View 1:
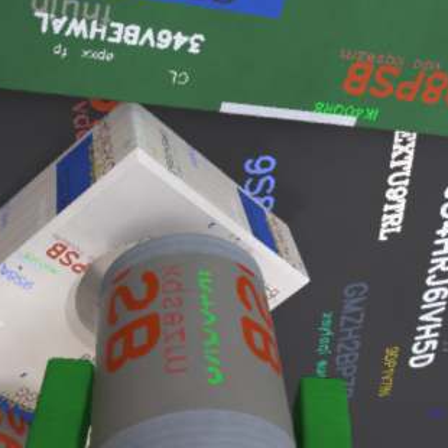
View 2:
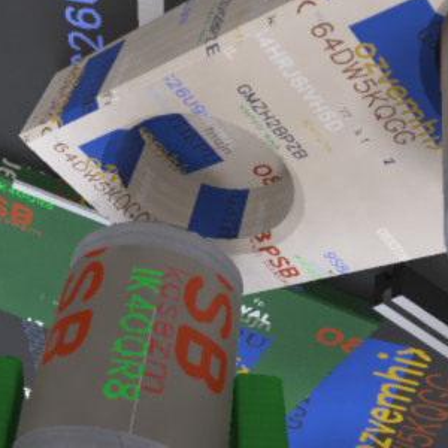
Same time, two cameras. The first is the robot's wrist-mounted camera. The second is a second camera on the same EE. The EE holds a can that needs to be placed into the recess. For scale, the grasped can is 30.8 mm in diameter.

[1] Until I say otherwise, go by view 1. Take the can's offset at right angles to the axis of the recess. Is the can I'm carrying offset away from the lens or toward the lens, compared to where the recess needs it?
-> It's offset toward the lens.

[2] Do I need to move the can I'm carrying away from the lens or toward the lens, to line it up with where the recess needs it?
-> I need to move it away from the lens.

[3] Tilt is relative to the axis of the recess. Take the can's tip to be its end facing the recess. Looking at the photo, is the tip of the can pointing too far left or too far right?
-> It's pointing too far right.

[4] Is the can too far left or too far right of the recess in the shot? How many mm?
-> Right, 6 mm

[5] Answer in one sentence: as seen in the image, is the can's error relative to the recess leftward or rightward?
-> Its error is rightward.
